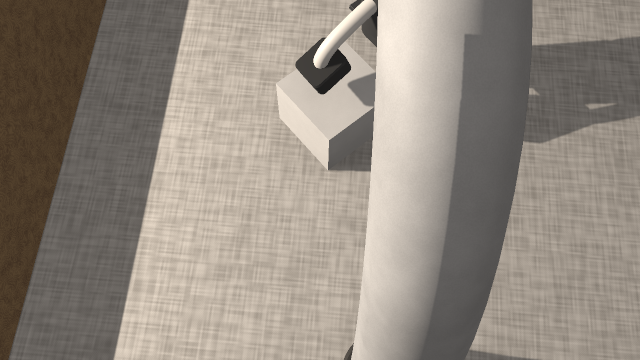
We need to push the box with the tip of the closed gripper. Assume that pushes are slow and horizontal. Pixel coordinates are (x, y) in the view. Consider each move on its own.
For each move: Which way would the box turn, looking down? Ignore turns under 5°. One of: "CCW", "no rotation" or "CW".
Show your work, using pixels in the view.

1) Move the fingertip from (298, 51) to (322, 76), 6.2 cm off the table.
Center of mass: (334, 105)
The line of the push goes through the center of mass.
That leaves almost no lever to turn it.
Answer: no rotation

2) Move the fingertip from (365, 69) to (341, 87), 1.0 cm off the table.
Center of mass: (334, 105)
Looking along the push, its line passes 2.2 cm right of the center of mass.
Pushing on the right turns it counterclockwise.
Answer: CCW
